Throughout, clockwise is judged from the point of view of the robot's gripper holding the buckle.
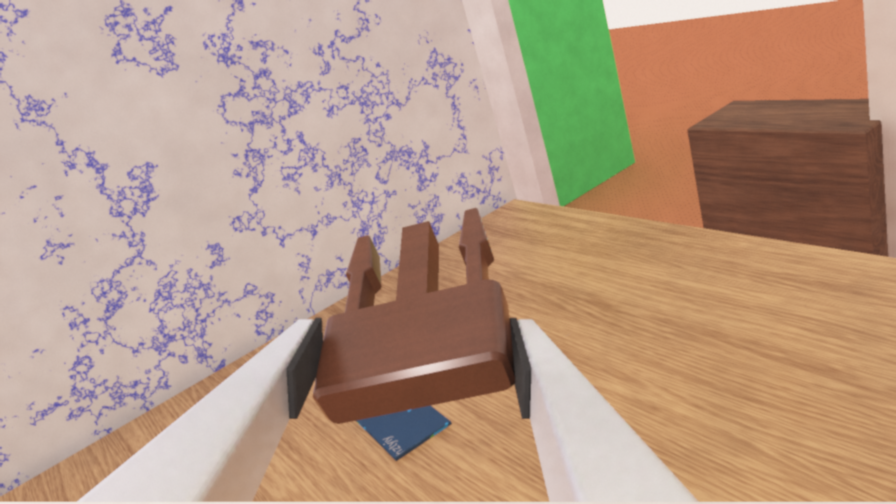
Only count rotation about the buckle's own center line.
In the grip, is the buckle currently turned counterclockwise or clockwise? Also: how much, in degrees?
17° counterclockwise
